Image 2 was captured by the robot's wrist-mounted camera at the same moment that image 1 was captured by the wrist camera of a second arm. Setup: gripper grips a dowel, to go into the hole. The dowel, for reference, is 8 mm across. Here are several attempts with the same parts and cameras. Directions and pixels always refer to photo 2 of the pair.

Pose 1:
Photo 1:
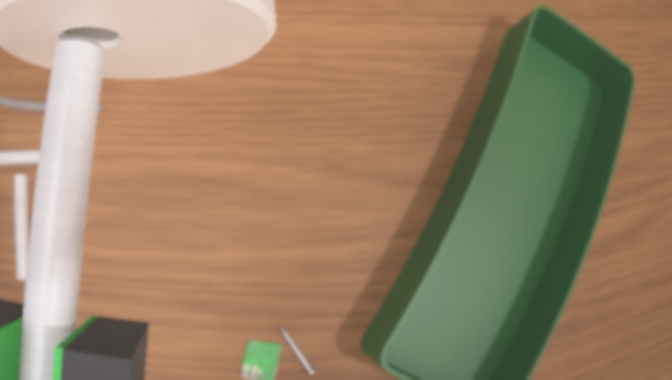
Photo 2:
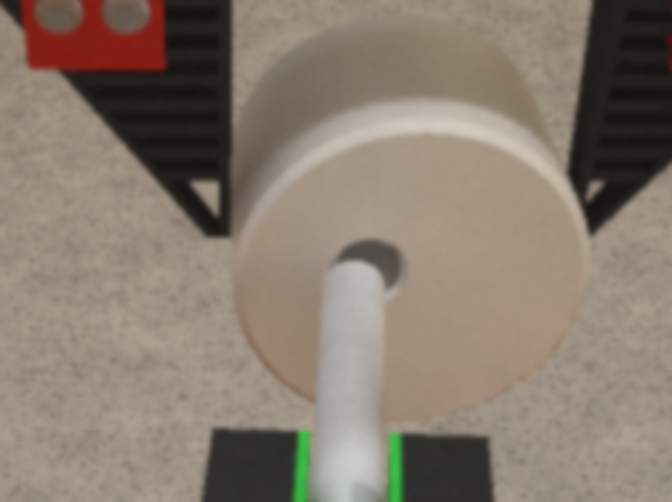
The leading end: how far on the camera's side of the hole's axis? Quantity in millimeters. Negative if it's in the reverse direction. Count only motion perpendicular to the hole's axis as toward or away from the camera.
-1.1
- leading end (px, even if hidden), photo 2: (353, 284)
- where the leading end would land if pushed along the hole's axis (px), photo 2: (353, 282)
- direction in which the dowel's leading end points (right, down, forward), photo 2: [0.07, -0.61, 0.79]

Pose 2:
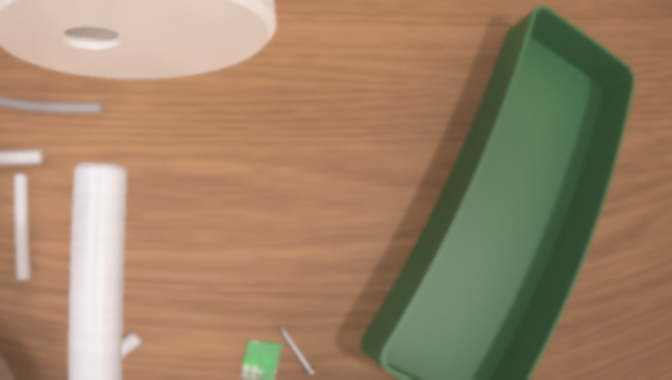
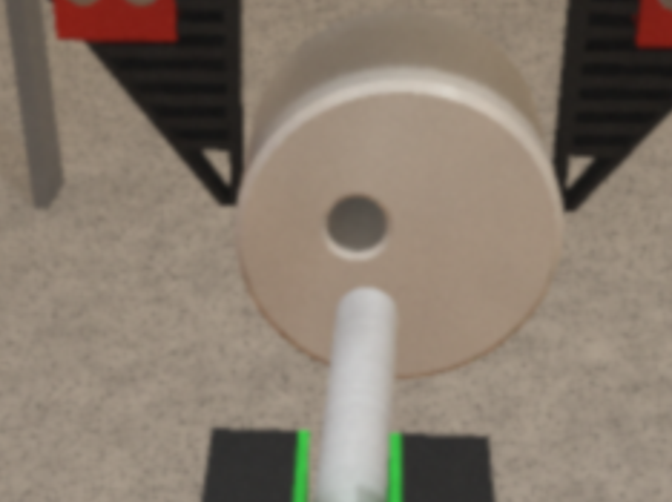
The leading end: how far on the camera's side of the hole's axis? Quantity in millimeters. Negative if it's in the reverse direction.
-3.2
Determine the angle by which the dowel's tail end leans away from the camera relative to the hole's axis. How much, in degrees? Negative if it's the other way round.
1
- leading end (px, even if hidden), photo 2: (366, 312)
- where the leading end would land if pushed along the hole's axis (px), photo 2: (367, 248)
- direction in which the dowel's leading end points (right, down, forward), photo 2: [0.11, -0.53, 0.84]

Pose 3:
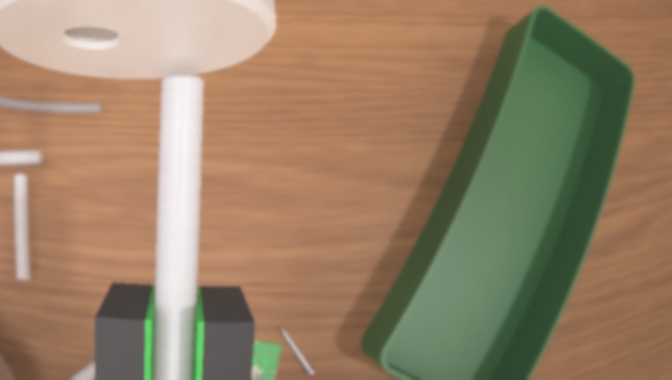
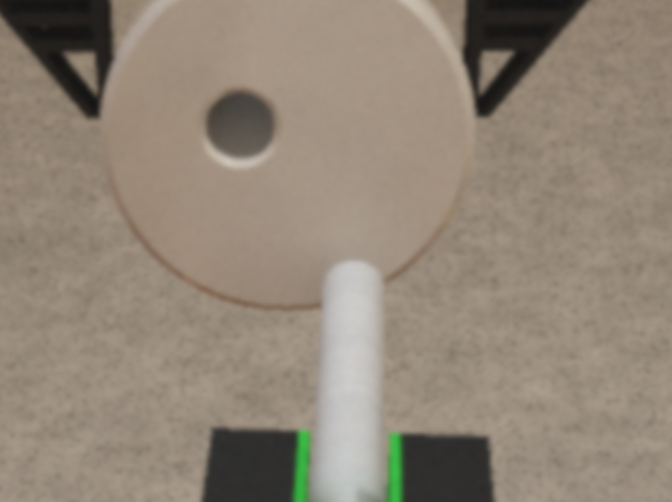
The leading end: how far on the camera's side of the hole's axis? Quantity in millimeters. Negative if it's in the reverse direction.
-20.9
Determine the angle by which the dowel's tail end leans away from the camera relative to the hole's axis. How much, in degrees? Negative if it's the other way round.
8
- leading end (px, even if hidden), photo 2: (353, 284)
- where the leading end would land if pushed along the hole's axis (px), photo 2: (353, 282)
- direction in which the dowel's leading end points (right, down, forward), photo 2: [0.07, -0.61, 0.79]

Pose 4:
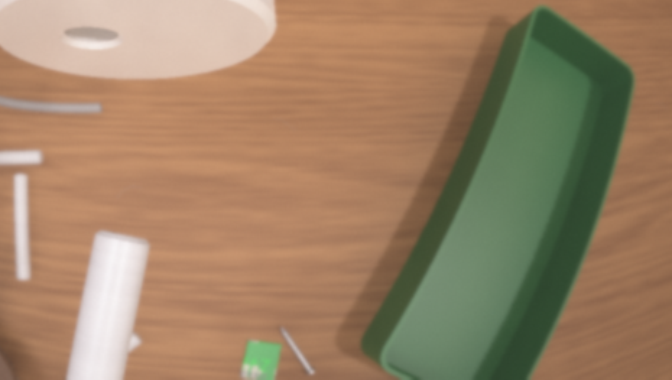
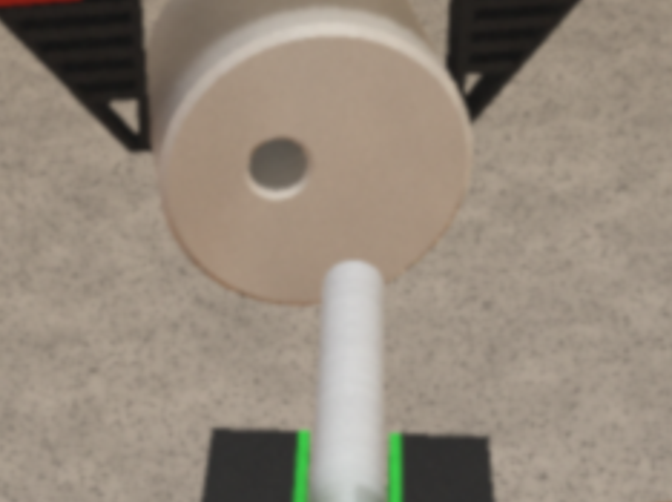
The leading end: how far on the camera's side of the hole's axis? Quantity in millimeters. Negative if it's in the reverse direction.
-2.2
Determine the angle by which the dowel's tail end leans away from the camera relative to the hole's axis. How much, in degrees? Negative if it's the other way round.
-4
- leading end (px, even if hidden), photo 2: (353, 284)
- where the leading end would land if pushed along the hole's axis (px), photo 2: (315, 170)
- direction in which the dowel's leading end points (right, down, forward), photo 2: [0.07, -0.61, 0.79]

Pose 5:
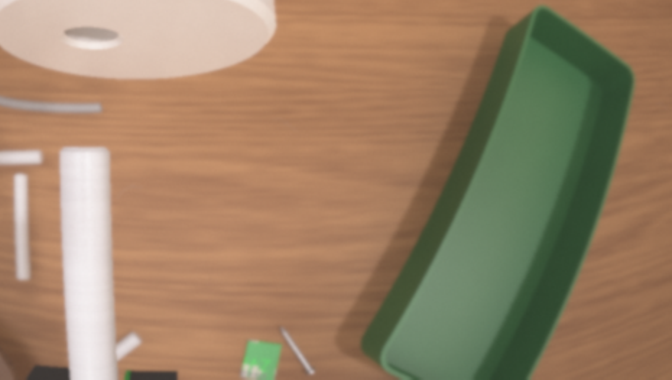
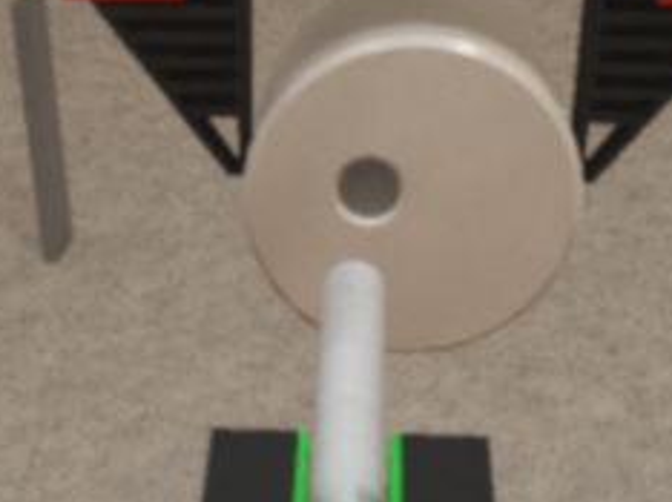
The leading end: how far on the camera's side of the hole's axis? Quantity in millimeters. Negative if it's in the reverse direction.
-6.7
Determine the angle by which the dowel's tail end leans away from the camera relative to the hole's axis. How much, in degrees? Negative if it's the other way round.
9
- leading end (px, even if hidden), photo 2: (353, 284)
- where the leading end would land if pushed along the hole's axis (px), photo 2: (355, 235)
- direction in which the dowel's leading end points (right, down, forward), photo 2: [0.07, -0.61, 0.79]

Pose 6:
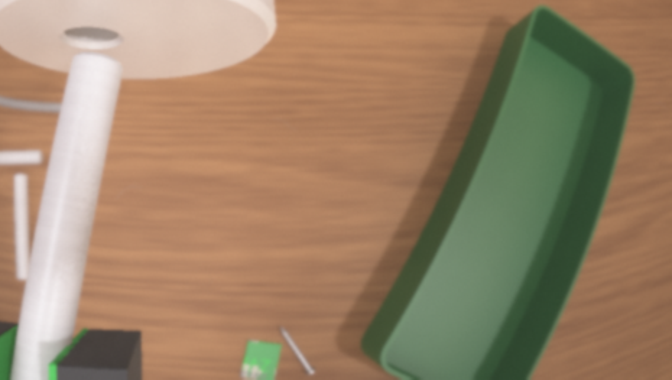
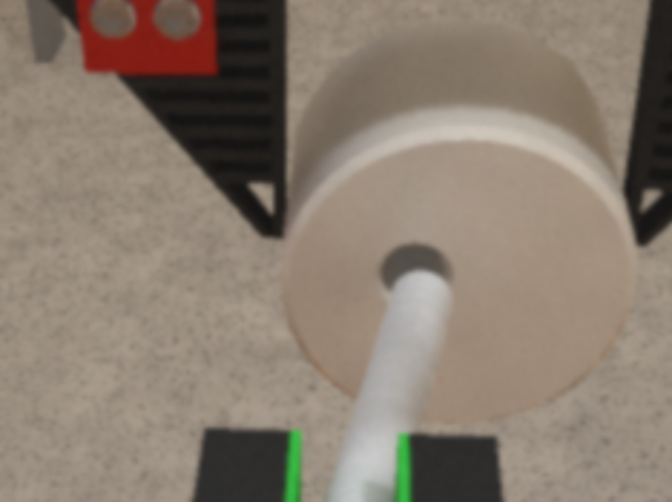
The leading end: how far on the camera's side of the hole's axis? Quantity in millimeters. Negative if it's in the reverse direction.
-0.8
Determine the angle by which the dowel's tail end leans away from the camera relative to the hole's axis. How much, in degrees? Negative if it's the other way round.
-2
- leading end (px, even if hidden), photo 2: (423, 295)
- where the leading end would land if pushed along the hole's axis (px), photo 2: (422, 281)
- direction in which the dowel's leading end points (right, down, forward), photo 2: [0.24, -0.58, 0.78]
